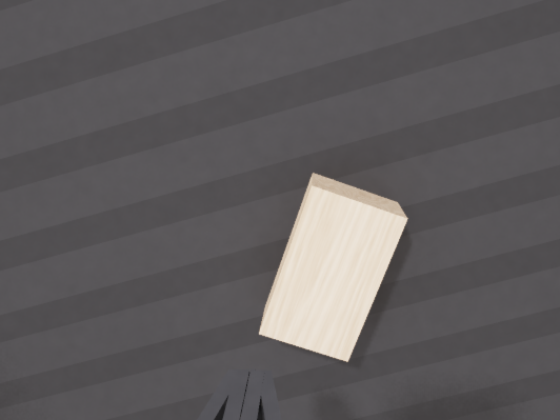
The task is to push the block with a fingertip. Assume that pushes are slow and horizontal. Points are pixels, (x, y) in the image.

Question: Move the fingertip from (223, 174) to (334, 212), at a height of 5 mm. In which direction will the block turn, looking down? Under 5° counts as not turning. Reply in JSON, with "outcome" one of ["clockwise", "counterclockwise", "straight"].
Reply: {"outcome": "clockwise"}
